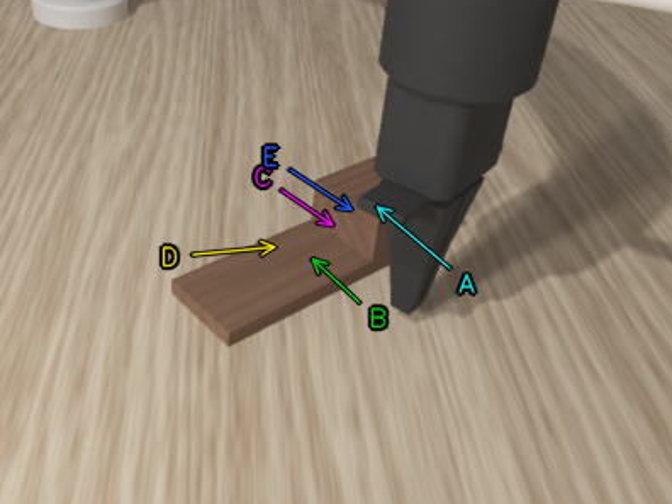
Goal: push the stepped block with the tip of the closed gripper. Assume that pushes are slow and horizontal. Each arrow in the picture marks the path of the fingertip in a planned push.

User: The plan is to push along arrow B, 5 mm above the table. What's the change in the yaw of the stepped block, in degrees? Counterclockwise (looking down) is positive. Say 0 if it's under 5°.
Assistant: -23
